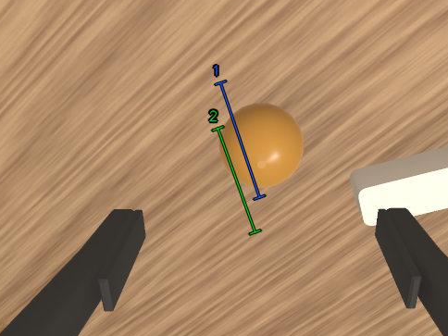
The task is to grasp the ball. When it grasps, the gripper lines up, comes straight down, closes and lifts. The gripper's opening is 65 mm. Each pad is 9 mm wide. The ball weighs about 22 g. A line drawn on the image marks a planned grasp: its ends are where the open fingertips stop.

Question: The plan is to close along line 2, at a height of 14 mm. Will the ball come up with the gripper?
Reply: No.
